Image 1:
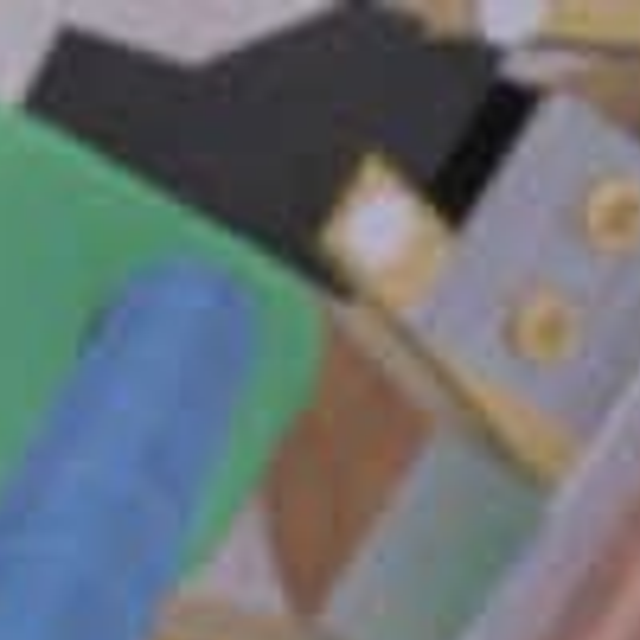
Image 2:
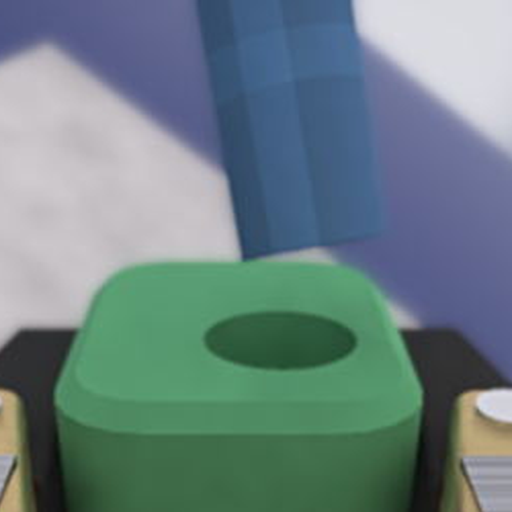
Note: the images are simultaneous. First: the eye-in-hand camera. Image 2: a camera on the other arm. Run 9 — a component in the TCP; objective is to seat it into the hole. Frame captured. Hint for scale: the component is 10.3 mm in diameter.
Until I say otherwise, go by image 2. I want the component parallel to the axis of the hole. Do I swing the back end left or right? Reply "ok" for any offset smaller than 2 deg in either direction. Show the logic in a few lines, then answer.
Tip at (313, 248)
10 mm back along its center line: (289, 96)
If it were straight, that would be at (320, 93)
The difference has a component of 31.4 px left
At about 15.34 px/mm, that's 31.4 / 15.34 = 2.0 mm
Its back end leans asin(2.0 / 10) = 12° that way, so its tip points right
So: right

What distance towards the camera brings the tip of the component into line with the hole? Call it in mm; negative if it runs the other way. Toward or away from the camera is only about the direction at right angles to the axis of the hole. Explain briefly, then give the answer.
Image 2: tip at (313, 248), hole at (280, 338)
Image 1: tip at (180, 341), hole at (154, 365)
Let g be the gap along the axis, d the offset away from image 2's camera, and s the offset to the right in image 2
s ≈ 2.1 mm
In image 2 it looks 6.2 mm out along the axis: 0.93 g + 0.38 d - 0.01 s = 6.2
In image 1 it looks 0.5 mm out along the axis: 0.33 g - 0.94 d - 0.03 s = 0.5
Solving: g = 6.1 mm, d = 1.5 mm
So: +1.5

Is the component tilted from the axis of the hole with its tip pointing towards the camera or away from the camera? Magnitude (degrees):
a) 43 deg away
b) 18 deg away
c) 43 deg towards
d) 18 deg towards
d
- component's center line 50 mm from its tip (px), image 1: (85, 534)
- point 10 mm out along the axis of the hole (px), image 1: (194, 394)
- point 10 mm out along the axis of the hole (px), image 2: (283, 196)
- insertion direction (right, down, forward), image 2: [0.00, 0.86, 0.51]
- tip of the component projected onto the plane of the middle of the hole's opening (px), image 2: (310, 331)
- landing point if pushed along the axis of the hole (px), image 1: (155, 324)
